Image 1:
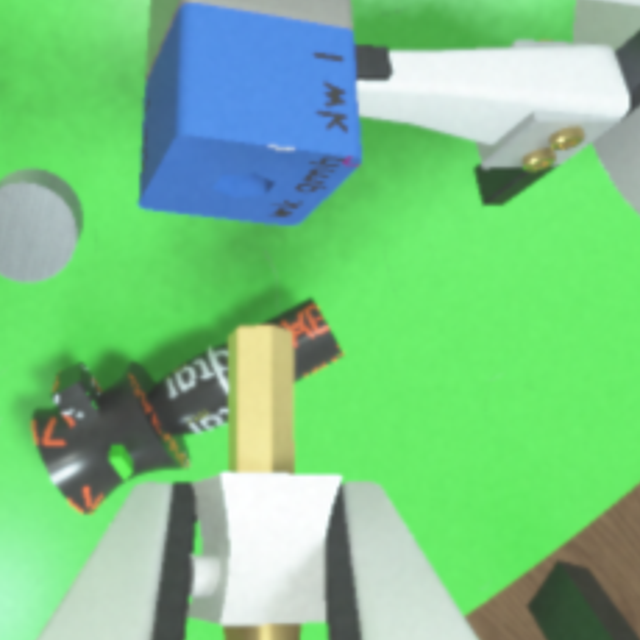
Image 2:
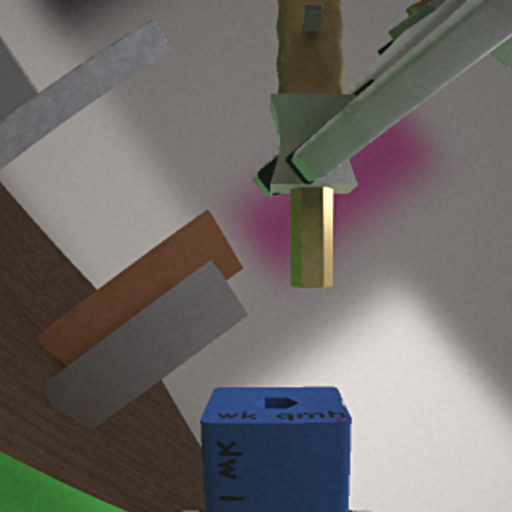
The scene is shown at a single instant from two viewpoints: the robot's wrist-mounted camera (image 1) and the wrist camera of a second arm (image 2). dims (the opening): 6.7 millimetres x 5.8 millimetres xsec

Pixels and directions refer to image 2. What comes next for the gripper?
Move the held part 5.1 mm left. Then push it straight in.

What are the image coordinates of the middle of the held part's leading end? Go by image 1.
(260, 332)

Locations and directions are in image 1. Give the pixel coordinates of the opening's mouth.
(244, 185)

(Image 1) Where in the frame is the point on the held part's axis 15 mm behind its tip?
(260, 496)

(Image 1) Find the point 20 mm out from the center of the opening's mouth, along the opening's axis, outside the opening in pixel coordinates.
(243, 378)

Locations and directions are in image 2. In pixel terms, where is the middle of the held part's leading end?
(311, 286)

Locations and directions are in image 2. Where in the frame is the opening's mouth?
(275, 403)

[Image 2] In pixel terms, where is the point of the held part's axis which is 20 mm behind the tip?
(311, 144)

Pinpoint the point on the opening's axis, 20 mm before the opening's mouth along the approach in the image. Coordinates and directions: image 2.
(274, 263)

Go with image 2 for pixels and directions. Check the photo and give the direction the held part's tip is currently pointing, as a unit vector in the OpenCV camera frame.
[0.00, 1.00, 0.03]

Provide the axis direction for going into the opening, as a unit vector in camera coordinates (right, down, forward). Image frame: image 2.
[0.01, 1.00, 0.03]

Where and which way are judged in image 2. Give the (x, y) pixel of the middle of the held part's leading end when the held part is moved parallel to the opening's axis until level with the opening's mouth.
(311, 402)

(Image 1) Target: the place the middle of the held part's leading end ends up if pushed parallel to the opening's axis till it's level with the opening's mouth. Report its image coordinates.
(259, 166)
